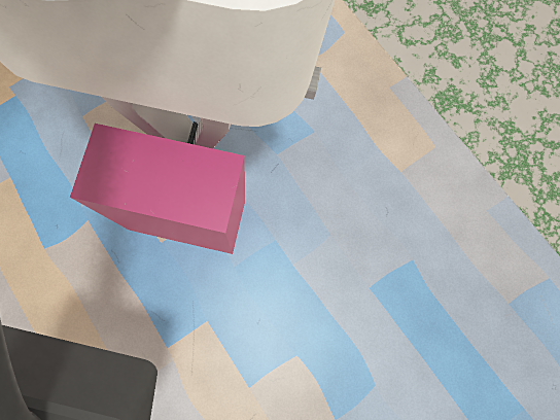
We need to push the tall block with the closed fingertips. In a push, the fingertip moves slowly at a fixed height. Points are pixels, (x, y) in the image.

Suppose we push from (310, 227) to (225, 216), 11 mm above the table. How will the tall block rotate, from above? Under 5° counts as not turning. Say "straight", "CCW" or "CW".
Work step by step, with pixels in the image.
In the image, it goes mostly left.
The center of mass is at (175, 199). Projected to the push's height, it's at (184, 211).
The push's line passes through the center of mass.
Pushing left, through the center of mass, slides it with almost no turn.
Answer: straight
